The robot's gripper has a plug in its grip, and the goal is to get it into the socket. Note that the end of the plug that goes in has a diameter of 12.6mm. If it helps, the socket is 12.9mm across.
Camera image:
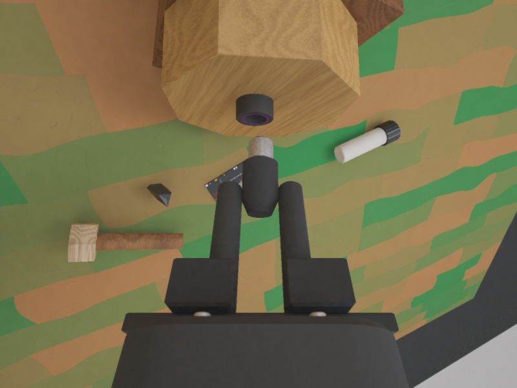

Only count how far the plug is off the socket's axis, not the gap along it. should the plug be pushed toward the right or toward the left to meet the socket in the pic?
toward the left
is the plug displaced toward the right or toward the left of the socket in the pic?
toward the right
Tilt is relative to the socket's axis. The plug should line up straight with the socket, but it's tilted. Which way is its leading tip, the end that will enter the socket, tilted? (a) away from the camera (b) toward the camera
a
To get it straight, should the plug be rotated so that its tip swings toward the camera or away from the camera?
Toward the camera
